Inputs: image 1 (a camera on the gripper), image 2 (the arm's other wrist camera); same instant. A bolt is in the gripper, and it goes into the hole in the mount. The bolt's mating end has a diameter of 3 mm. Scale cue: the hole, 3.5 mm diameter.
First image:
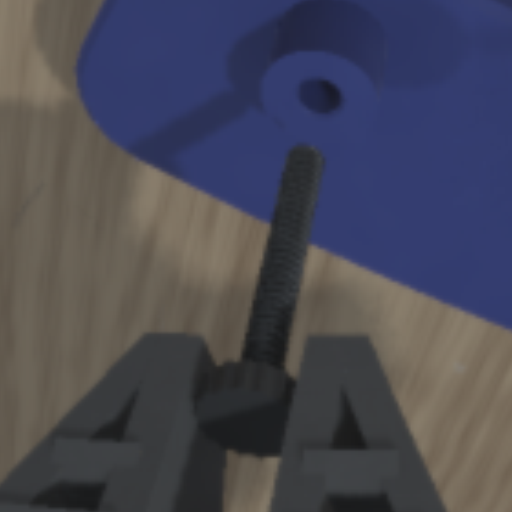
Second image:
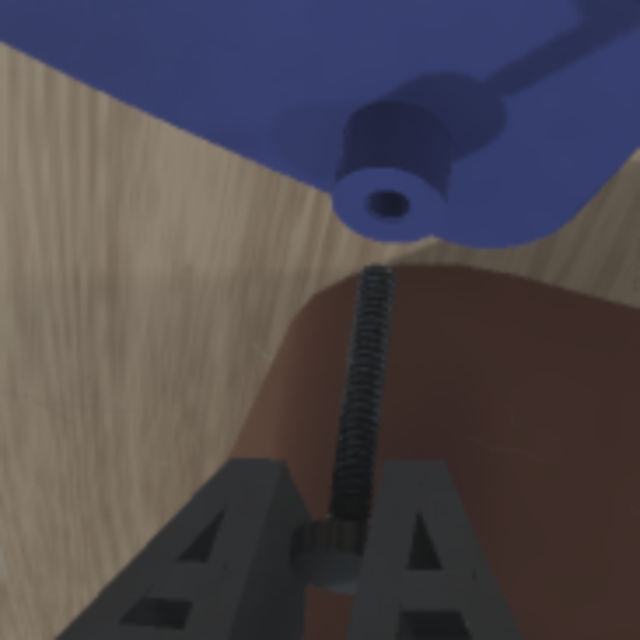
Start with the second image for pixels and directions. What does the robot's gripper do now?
It's lined up and straight, so slide it straight in.
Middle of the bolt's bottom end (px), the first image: [306, 157]
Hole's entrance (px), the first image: [319, 98]
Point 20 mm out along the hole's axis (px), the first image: [279, 276]
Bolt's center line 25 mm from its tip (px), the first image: [252, 414]
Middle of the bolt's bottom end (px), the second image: [378, 274]
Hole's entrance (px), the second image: [388, 206]
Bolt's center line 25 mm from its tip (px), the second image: [344, 562]
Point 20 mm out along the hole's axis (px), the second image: [361, 412]
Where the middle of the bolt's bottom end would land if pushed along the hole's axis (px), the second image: [388, 206]
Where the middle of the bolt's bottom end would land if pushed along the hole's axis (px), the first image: [319, 99]
